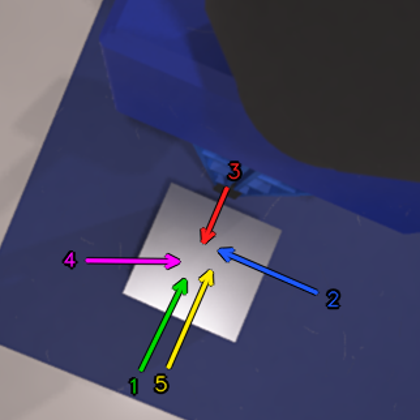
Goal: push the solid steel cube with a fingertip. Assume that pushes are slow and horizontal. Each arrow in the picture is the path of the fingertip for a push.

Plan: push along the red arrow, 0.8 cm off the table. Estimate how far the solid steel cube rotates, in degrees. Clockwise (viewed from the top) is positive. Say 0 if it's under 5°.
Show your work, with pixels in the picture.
The push goes from [226, 188] to [204, 241].
In the picture, it goes mostly down.
The center of mass is at [197, 262].
The push's line passes through the center of mass.
Pushing down, through the center of mass, slides it with almost no turn.
Answer: 0
